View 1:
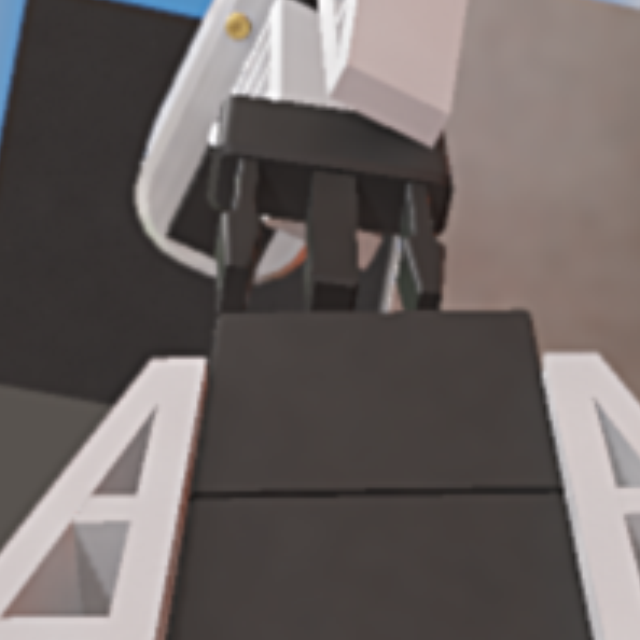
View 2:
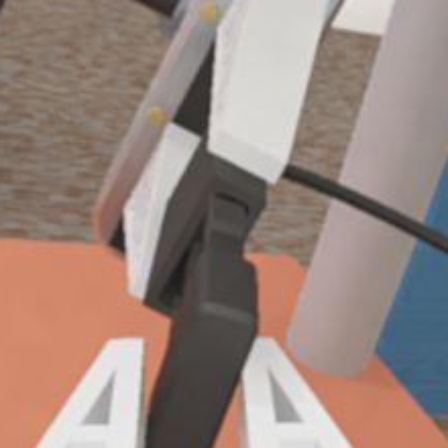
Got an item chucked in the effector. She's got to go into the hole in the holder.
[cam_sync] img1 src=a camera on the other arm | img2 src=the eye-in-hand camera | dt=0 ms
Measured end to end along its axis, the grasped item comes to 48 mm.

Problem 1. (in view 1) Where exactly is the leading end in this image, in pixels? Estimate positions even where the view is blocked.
(330, 305)

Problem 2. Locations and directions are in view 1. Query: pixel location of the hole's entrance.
(375, 362)

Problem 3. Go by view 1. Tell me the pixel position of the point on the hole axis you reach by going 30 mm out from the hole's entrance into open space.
(373, 230)

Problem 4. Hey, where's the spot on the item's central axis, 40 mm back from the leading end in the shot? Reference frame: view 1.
(330, 160)

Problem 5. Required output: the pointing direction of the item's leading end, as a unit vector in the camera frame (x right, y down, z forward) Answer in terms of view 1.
[0.03, 0.46, -0.89]

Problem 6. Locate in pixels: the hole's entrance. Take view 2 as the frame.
(202, 255)

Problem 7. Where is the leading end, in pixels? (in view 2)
(207, 257)

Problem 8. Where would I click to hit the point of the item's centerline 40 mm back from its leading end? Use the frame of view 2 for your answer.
(199, 373)

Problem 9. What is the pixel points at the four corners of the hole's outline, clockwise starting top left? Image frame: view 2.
(218, 190), (251, 207), (187, 316), (155, 300)

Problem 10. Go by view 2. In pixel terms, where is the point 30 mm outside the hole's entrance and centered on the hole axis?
(192, 331)

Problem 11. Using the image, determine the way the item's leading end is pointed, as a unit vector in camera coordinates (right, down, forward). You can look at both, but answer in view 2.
[0.05, -0.45, 0.89]

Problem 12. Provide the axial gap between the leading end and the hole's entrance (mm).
11 mm

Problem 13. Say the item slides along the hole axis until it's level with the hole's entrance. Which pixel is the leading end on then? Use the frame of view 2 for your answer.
(210, 234)

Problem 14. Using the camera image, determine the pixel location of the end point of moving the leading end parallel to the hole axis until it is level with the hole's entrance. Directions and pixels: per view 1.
(328, 356)

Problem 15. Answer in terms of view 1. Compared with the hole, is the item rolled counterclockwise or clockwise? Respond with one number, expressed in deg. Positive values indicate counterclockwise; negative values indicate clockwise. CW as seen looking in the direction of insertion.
10

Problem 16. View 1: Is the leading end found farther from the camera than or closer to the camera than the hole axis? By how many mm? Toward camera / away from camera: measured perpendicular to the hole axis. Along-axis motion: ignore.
closer, 1 mm

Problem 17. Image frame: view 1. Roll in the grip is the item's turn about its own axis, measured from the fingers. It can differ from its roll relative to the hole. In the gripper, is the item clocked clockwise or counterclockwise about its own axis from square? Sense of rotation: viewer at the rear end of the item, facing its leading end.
clockwise

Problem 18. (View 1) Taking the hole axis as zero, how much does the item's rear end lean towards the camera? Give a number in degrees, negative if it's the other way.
-1
